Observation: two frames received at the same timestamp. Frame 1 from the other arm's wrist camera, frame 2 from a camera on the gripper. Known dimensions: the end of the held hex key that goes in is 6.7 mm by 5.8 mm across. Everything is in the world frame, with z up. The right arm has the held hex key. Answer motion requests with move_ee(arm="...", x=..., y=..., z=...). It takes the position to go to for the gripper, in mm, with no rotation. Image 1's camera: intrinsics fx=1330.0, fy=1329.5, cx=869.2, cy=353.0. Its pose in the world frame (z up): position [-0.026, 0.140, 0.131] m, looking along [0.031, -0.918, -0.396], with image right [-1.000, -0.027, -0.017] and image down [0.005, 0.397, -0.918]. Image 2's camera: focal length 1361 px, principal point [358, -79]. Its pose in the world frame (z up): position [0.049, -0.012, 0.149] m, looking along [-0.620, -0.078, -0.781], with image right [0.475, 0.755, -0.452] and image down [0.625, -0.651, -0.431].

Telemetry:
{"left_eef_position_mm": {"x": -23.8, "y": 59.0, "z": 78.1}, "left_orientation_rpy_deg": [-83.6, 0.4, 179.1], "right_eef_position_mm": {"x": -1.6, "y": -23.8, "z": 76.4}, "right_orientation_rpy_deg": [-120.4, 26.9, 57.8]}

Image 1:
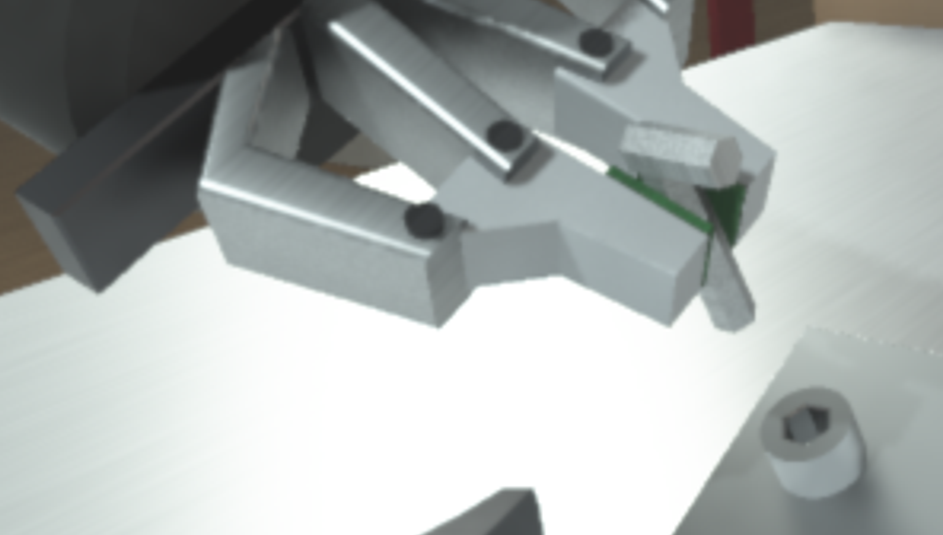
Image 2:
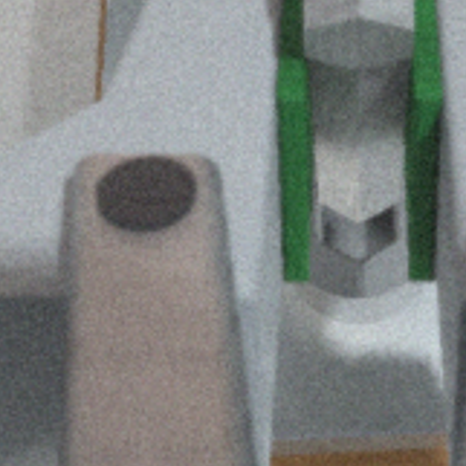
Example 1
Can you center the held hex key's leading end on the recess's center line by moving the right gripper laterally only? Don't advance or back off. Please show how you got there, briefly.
Now at {"x": -1.6, "y": -23.8, "z": 76.4}
Move by {"x": -3.8, "y": 2.3, "z": -0.1}
x: -1.6 - 3.8 = -5.4
y: -23.8 + 2.3 = -21.5
z: 76.4 - 0.1 = 76.3
Answer: move_ee(arm="right", x=-5.4, y=-21.5, z=76.3)
